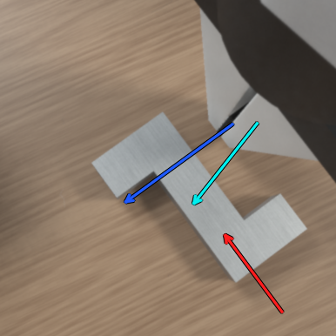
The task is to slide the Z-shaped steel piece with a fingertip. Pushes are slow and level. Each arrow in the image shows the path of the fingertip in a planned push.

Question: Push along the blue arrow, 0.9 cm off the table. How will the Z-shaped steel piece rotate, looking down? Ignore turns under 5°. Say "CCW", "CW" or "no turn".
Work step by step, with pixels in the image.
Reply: The push goes from (232, 124) to (125, 201).
In the image, it goes mostly left.
The center of mass is at (196, 196).
The push's line passes above the center of mass.
Pushing left, above the center of mass, turns it counterclockwise.
Answer: CCW
